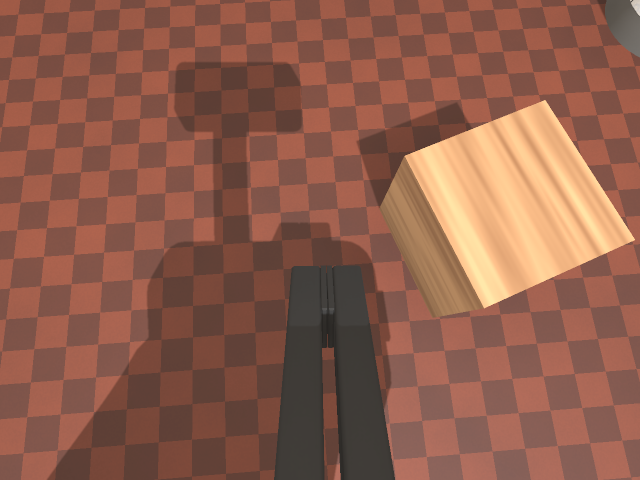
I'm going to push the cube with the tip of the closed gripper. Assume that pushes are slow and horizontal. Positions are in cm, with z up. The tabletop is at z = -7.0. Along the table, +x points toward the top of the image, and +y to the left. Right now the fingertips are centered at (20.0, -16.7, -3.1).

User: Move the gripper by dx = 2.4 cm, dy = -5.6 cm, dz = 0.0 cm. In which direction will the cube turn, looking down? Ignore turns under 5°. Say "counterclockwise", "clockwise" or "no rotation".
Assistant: no rotation

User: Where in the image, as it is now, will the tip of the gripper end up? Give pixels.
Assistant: (487, 215)

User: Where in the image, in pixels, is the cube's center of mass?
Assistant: (482, 221)
